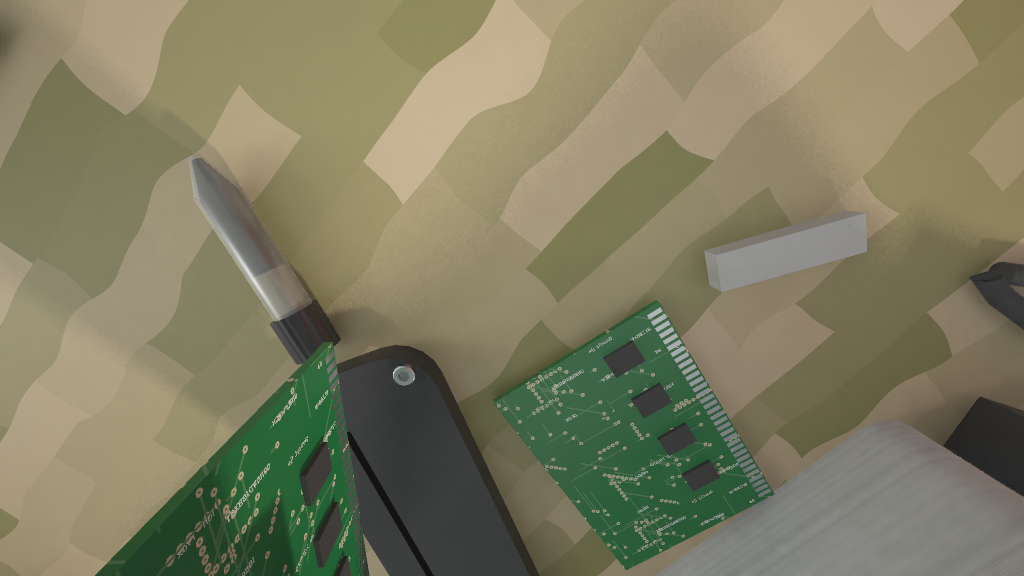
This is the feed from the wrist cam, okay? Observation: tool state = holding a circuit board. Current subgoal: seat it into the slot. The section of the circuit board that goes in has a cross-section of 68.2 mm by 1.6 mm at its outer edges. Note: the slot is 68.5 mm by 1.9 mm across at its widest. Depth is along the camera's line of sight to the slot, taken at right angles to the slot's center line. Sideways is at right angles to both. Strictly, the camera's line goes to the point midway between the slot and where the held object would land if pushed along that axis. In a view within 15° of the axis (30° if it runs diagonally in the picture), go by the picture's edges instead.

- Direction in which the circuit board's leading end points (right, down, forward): [0.00, -0.32, 0.95]

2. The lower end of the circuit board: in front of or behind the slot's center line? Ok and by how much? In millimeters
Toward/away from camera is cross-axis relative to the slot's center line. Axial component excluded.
In front, 23.0 mm

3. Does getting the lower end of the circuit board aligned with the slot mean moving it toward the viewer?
No

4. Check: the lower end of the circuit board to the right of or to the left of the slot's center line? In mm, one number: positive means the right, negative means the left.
-16.5

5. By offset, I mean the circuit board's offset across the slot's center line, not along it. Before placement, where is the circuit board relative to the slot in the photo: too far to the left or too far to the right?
It's too far to the left.

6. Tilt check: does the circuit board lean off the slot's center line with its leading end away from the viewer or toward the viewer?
Toward

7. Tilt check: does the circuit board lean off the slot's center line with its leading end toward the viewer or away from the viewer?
Toward

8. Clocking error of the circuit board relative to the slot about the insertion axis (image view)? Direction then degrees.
CW 21 deg

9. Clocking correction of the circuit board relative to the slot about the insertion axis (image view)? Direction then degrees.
CCW 21 deg
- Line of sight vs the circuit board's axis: 48°

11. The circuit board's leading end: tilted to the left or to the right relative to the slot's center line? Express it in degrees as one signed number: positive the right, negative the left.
0

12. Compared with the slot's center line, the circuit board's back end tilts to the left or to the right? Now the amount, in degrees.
0°
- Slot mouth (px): (406, 535)
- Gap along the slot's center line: 11.2 mm
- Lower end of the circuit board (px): (351, 482)
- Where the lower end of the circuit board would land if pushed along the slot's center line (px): (367, 448)
